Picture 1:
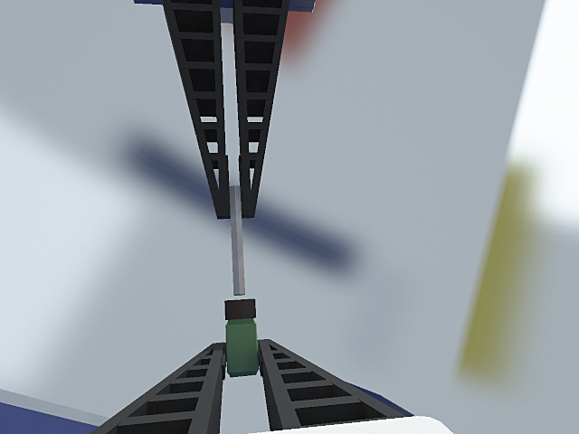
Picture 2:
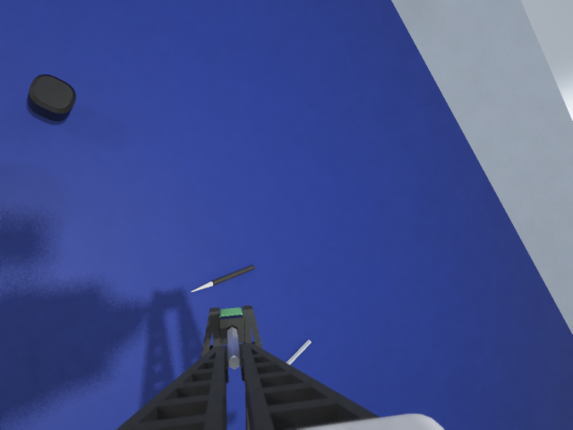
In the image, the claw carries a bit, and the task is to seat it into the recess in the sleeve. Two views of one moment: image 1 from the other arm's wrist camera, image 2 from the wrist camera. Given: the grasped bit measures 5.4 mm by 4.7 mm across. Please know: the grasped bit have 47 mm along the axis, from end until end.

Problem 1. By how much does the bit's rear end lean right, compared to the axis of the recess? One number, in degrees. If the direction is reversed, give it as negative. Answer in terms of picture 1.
0
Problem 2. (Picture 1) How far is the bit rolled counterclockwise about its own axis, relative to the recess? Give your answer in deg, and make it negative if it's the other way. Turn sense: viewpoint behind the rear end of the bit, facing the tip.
0
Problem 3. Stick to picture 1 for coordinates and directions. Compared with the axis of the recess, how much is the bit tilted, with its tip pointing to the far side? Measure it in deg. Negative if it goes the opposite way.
0
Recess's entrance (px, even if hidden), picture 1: [239, 300]
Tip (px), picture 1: [239, 295]
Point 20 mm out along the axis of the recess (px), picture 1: [237, 252]
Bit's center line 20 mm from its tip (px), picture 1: [237, 247]
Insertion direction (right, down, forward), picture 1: [0.07, 0.97, -0.22]
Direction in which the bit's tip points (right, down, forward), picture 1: [0.07, 0.97, -0.22]
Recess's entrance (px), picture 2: [232, 331]
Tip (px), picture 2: [232, 332]
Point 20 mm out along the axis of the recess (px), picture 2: [232, 342]
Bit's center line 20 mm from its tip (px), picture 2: [233, 343]
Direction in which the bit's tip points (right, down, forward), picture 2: [-0.15, 0.02, 0.99]
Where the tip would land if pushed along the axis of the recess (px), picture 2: [232, 331]
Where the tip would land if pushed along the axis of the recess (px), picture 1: [239, 300]
